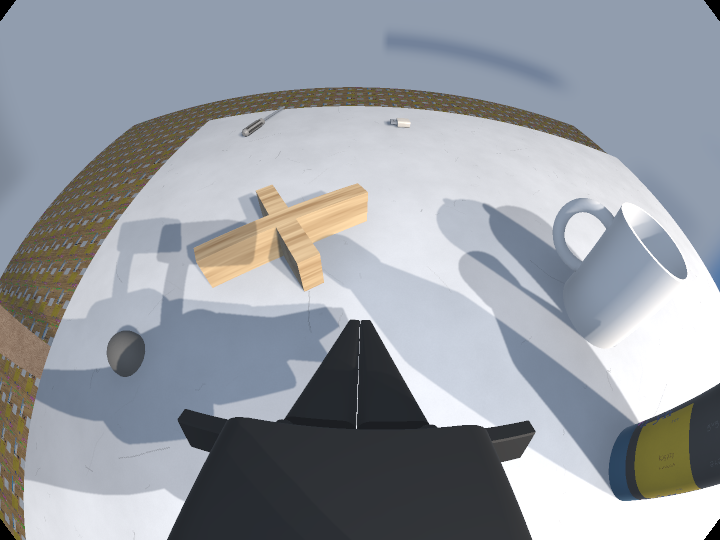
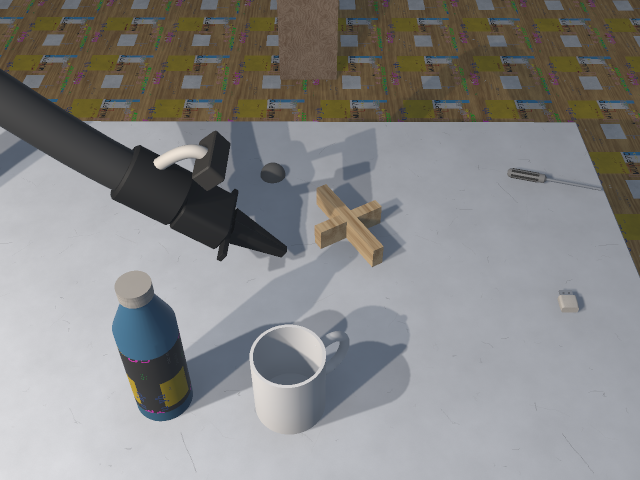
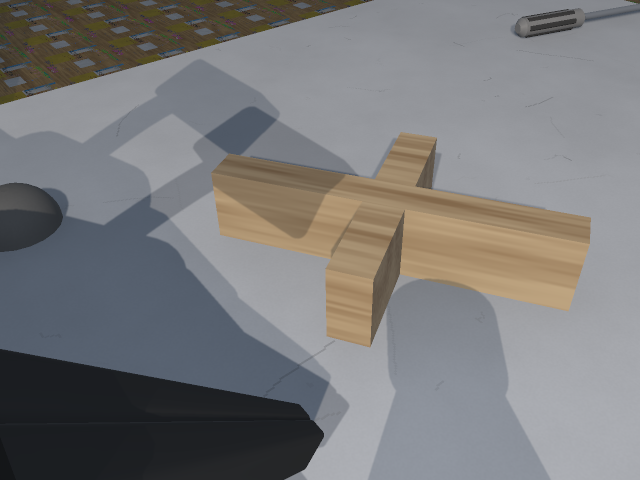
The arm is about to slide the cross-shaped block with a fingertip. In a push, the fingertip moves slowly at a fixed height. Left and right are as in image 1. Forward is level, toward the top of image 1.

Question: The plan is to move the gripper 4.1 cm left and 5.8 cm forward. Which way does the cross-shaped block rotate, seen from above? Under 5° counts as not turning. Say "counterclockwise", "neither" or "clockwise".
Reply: neither

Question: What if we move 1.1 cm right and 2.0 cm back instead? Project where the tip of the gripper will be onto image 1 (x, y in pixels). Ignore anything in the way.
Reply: (383, 366)
